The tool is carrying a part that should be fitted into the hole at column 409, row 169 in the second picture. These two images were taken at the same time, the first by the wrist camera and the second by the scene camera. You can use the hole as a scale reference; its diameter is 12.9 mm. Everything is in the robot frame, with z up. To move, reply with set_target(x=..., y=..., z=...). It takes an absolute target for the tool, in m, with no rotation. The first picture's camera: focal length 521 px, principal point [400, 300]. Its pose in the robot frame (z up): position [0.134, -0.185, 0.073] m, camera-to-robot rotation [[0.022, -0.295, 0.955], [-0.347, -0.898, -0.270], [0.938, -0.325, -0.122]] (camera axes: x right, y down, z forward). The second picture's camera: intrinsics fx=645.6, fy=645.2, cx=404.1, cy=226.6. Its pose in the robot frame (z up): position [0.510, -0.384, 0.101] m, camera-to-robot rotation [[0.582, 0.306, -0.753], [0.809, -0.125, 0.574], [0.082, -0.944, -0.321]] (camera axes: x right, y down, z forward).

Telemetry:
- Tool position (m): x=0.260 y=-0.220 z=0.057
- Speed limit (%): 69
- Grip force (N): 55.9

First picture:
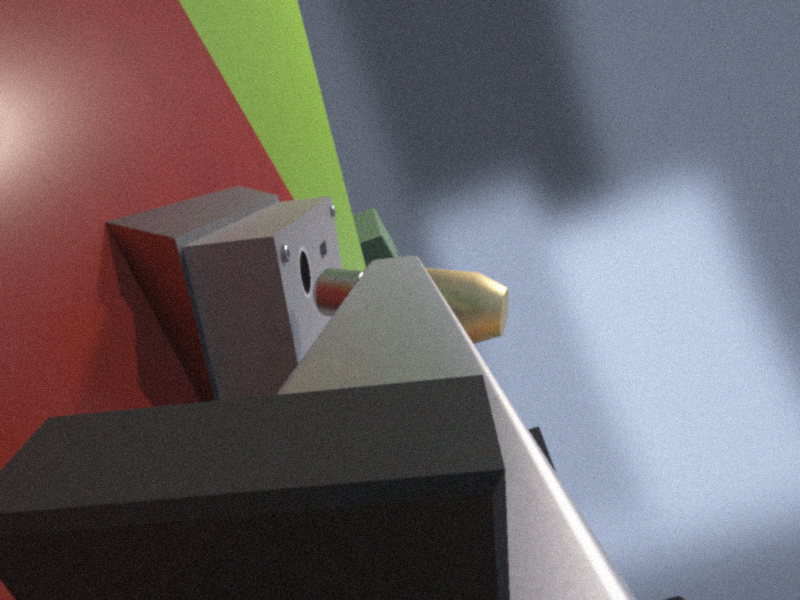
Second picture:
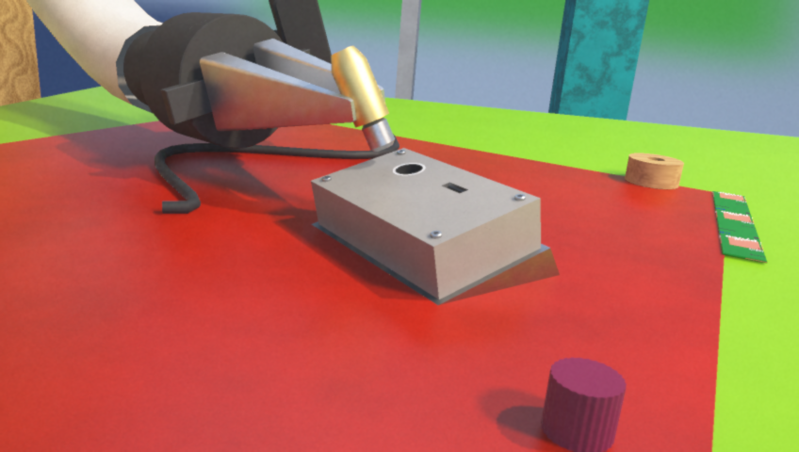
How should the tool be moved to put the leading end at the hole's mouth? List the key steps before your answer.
Now at x=0.260 y=-0.220 z=0.057
Move by x=0.016 y=0.003 z=-0.007
x: 0.260 + 0.016 = 0.276
y: -0.220 + 0.003 = -0.217
z: 0.057 - 0.007 = 0.050
Final answer: set_target(x=0.276, y=-0.217, z=0.050)

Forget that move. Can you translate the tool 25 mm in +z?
set_target(x=0.260, y=-0.220, z=0.082)
